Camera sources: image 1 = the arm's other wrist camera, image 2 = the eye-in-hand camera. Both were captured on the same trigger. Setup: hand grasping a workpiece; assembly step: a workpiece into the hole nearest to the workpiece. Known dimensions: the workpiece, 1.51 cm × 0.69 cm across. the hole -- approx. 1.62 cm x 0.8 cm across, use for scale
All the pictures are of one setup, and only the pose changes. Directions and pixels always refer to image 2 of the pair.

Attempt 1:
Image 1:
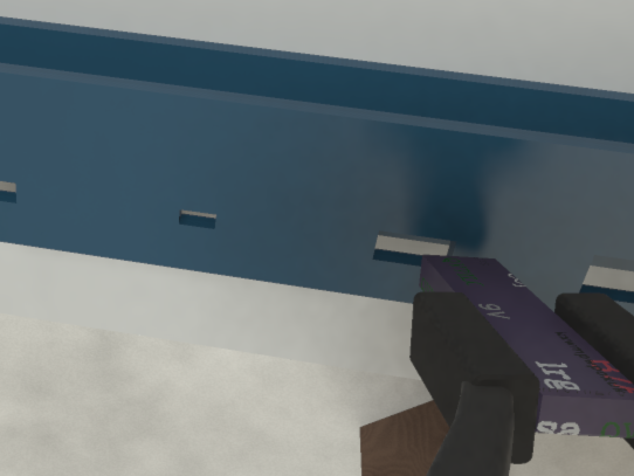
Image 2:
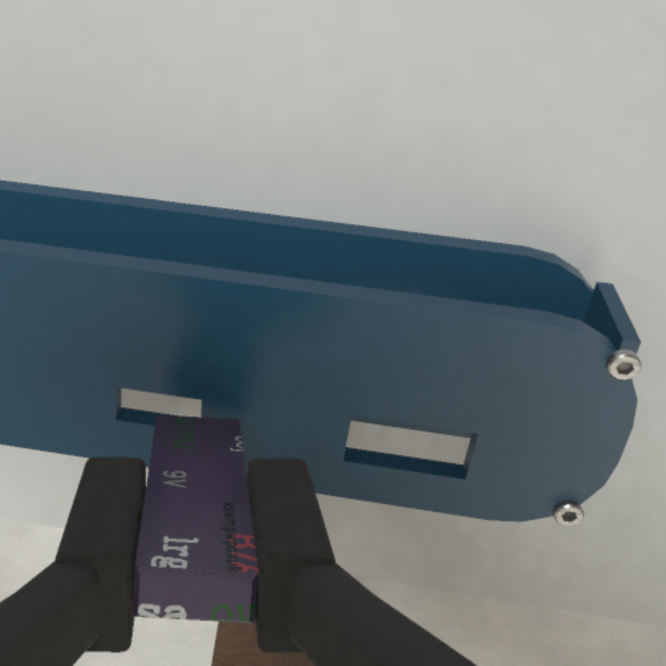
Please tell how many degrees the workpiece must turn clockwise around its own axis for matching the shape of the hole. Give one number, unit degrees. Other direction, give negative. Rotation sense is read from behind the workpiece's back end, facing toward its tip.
+1
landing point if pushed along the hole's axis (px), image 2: (200, 416)
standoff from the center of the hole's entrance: 4.9 mm

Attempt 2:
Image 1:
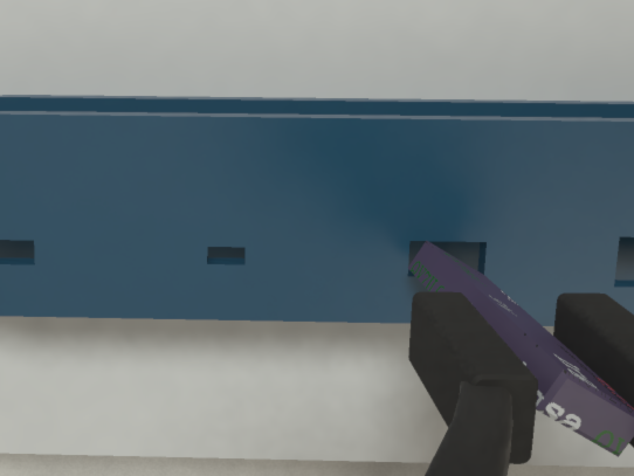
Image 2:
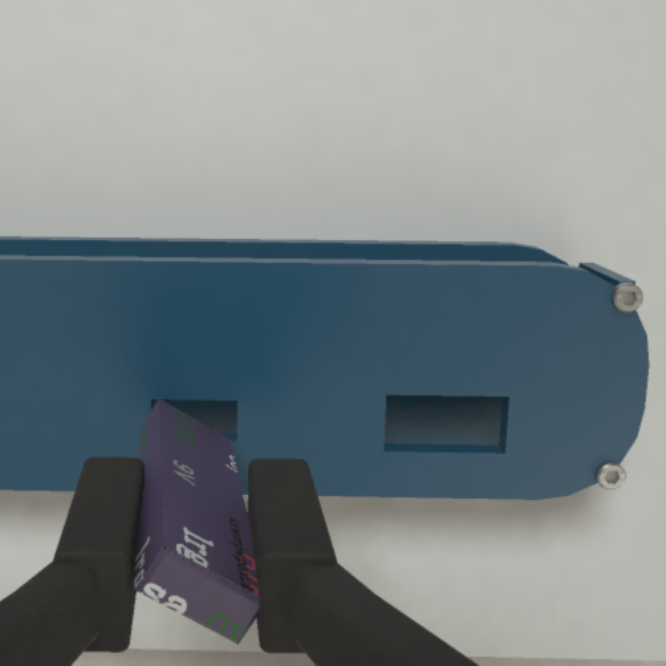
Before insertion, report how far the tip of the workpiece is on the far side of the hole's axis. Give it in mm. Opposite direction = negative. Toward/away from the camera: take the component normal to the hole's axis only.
+1.0
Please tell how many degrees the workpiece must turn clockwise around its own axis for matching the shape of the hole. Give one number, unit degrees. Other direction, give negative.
-31
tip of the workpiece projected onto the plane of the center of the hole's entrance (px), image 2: (185, 424)
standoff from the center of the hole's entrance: 4.3 mm
